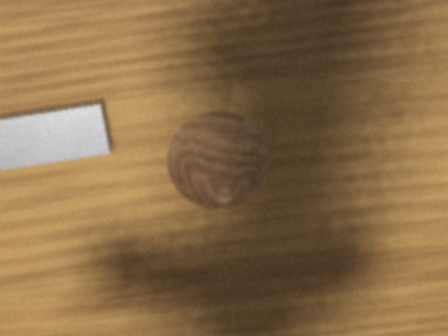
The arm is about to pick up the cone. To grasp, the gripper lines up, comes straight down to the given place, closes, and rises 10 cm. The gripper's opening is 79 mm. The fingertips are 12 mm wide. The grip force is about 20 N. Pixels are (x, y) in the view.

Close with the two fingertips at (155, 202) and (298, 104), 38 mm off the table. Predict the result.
A finger catches its edge, and pushes it aside.
